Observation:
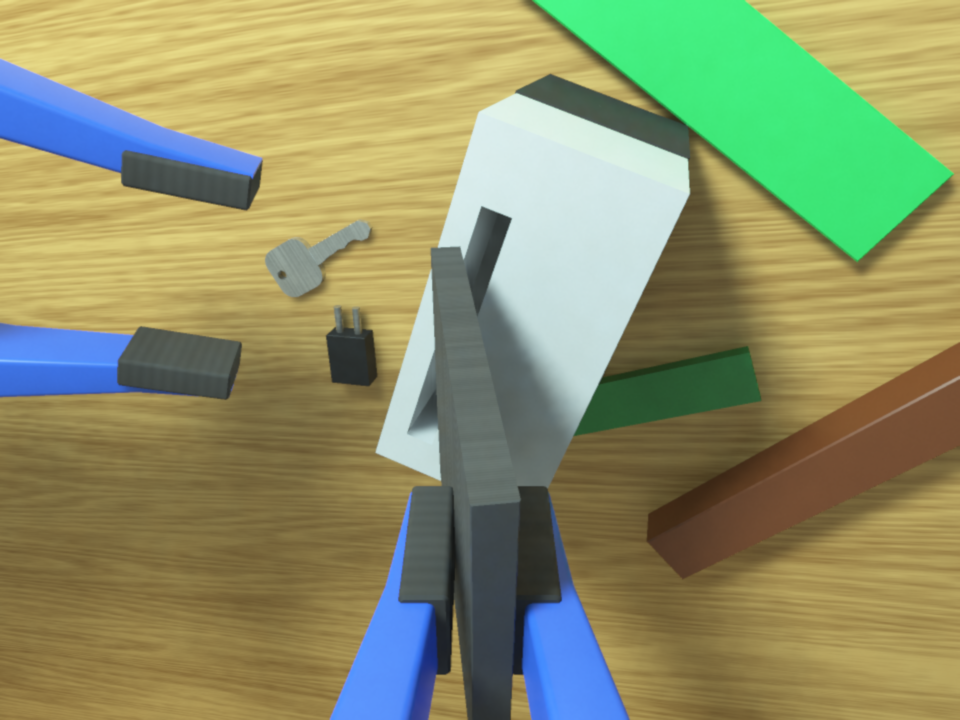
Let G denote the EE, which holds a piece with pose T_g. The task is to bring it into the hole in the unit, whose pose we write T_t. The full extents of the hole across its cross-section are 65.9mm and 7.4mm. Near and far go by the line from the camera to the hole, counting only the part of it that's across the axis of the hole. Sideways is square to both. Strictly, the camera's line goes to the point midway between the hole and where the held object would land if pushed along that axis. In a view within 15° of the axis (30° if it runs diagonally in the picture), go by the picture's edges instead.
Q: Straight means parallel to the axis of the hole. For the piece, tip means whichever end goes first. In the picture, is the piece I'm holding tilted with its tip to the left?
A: Yes

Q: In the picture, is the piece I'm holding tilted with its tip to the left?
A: Yes

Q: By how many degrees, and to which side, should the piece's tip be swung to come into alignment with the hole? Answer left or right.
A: 22.1 degrees, right

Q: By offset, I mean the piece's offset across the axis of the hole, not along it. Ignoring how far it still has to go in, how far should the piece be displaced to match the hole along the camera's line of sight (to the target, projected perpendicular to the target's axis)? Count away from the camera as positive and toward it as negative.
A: -5.7 mm

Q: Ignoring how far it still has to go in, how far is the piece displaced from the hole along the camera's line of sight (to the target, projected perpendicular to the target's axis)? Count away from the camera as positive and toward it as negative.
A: +5.7 mm

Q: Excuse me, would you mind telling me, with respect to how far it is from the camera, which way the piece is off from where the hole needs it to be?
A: Too far from the camera

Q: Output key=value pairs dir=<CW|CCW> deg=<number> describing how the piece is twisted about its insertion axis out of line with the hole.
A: dir=CCW deg=17.7

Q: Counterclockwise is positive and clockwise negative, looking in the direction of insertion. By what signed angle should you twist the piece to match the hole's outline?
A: -17.7°

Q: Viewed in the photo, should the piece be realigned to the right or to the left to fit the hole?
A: Left

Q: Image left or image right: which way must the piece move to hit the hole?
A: Image left
